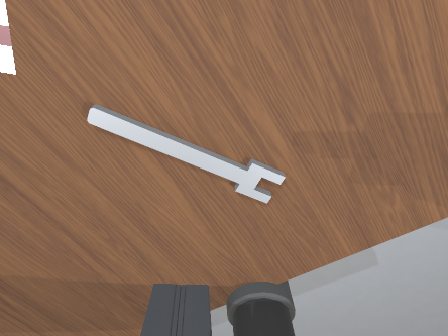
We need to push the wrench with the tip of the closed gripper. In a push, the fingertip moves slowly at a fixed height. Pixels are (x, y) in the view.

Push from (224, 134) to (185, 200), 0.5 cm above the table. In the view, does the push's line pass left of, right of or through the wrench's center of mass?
Right of it

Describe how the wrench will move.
It slides, and turns clockwise by about 35° (seen from above).
